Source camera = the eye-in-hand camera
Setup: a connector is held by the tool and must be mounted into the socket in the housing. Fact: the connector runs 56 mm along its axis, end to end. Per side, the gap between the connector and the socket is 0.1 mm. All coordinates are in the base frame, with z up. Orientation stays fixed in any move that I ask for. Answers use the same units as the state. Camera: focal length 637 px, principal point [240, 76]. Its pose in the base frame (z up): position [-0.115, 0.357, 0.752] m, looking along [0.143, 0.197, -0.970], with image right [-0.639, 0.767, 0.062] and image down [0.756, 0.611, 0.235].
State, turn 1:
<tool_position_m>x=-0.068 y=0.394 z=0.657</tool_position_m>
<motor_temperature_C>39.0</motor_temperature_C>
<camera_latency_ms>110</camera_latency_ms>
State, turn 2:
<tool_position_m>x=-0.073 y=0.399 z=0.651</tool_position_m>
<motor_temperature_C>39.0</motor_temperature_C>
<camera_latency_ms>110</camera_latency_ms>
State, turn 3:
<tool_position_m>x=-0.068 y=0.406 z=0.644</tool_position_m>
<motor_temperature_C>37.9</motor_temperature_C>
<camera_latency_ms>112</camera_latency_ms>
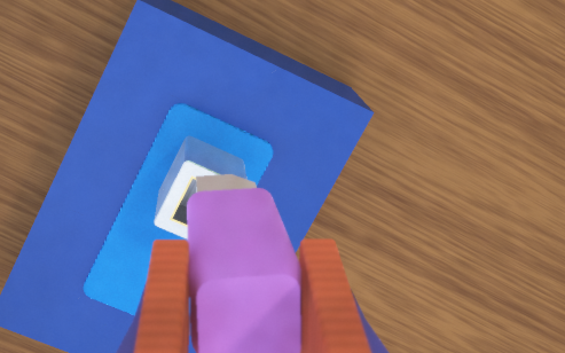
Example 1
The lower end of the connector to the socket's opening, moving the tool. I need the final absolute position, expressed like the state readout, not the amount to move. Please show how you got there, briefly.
Now at x=-0.068 y=0.406 z=0.644
Move by x=0.027 y=0.014 z=-0.063
x: -0.068 + 0.027 = -0.041
y: 0.406 + 0.014 = 0.420
z: 0.644 - 0.063 = 0.581
Answer: x=-0.041 y=0.420 z=0.581

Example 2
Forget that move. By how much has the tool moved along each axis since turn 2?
x=0.005 y=0.007 z=-0.007

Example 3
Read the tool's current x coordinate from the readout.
-0.068
